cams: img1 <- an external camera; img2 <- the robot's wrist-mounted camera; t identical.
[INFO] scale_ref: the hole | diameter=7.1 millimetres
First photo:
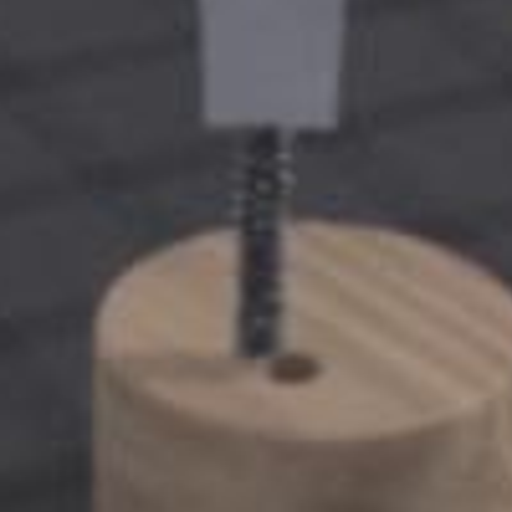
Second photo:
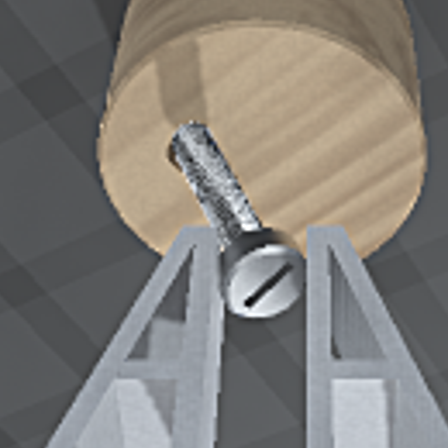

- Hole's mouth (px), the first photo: (290, 368)
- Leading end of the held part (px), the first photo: (258, 357)
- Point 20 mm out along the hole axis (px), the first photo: (294, 201)
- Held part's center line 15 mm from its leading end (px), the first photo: (261, 217)
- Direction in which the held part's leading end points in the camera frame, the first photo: [-0.02, 1.00, -0.03]
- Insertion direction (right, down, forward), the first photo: [-0.02, 0.95, 0.32]
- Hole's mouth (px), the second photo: (191, 154)
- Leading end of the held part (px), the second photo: (190, 138)
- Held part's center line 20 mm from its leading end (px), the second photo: (234, 221)
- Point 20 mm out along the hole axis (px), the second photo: (180, 243)
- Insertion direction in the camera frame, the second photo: [0.01, -0.65, 0.76]
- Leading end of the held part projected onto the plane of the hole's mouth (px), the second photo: (191, 134)
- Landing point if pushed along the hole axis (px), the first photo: (257, 366)
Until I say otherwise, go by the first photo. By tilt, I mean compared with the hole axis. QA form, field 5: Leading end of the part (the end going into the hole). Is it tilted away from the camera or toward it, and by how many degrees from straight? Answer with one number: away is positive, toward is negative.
-21°
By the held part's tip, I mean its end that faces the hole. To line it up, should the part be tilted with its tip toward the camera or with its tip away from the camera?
Tilt it 21° with its tip away from the camera.
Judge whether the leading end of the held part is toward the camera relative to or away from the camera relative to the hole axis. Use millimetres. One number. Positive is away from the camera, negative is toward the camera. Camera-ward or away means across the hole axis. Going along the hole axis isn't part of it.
+0.2
